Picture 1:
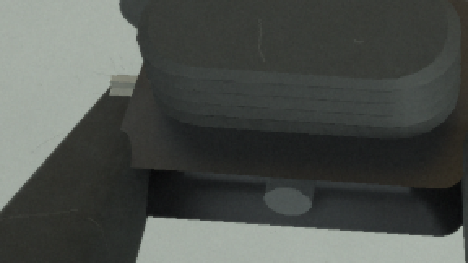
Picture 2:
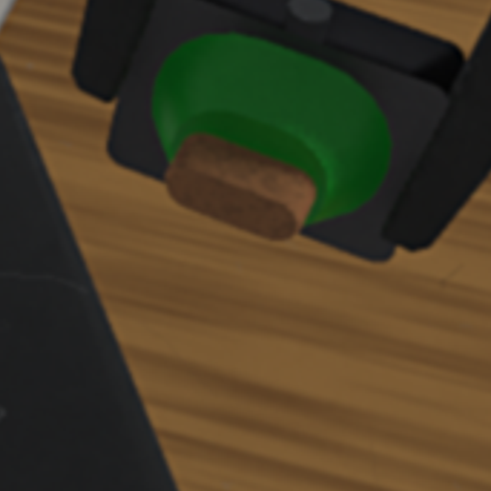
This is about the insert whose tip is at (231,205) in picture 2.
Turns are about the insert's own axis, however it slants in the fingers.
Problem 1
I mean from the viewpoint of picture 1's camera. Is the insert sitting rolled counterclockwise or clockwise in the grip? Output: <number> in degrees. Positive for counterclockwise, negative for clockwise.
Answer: -6.9
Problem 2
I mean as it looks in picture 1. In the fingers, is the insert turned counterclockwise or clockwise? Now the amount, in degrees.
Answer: clockwise, 6.9°
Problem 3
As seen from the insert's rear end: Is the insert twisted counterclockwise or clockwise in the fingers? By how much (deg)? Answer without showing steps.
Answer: clockwise, 6.9°
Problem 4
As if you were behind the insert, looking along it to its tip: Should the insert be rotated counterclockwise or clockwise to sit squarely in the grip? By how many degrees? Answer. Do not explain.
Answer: counterclockwise, 6.9°
